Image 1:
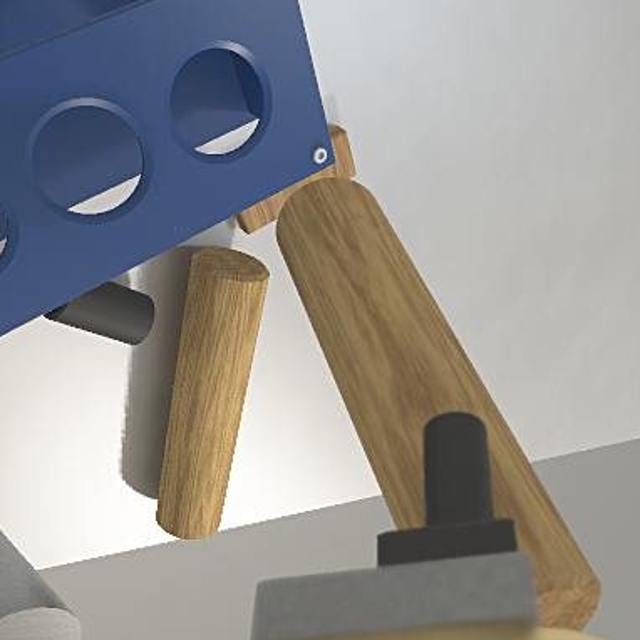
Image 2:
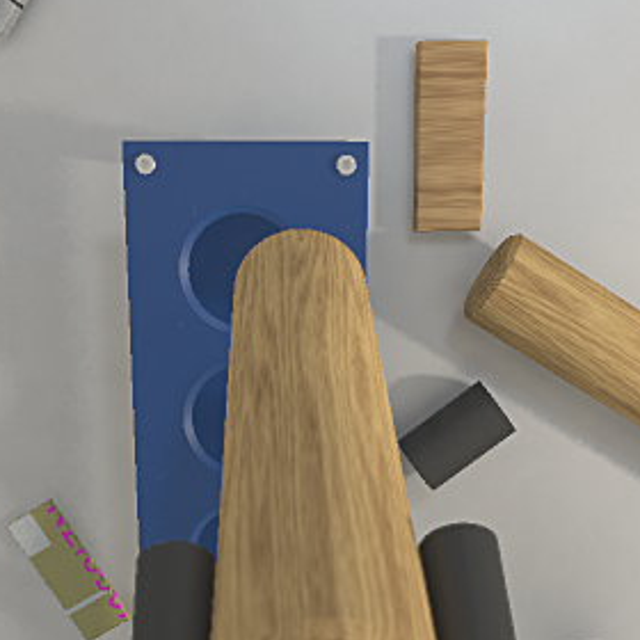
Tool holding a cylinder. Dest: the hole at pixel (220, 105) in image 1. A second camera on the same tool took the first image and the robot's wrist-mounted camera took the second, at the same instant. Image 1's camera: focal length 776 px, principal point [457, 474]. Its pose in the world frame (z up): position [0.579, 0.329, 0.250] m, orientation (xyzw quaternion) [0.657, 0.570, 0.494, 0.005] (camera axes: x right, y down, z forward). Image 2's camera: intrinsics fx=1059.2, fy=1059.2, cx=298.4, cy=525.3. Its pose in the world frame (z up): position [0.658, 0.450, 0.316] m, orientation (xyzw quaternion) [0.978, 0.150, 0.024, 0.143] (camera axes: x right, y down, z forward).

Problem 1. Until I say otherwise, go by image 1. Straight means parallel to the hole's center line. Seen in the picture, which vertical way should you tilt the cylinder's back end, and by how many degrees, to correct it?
Up, 15.8°
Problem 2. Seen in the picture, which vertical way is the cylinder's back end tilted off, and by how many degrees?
Down, 15.8°
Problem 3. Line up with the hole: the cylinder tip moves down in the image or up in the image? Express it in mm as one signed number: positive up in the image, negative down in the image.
9.2
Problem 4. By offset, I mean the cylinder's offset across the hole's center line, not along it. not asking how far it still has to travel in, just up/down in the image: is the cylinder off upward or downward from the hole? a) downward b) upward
a
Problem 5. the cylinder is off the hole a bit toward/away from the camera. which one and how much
away, 10.5 mm
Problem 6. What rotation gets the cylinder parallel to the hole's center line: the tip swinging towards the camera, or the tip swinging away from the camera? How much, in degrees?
towards, 10.2°
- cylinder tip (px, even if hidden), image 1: [327, 224]
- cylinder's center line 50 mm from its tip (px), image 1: [391, 352]
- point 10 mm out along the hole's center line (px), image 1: [239, 117]
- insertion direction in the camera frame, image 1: [-0.64, -0.57, 0.51]
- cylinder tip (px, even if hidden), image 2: [300, 290]
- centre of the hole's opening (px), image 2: [242, 270]
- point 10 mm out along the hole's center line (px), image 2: [240, 272]
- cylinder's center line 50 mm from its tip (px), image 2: [307, 410]
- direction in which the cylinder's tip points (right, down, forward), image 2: [-0.02, -0.58, 0.81]
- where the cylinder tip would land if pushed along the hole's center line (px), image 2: [299, 276]
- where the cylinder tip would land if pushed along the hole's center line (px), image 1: [233, 155]
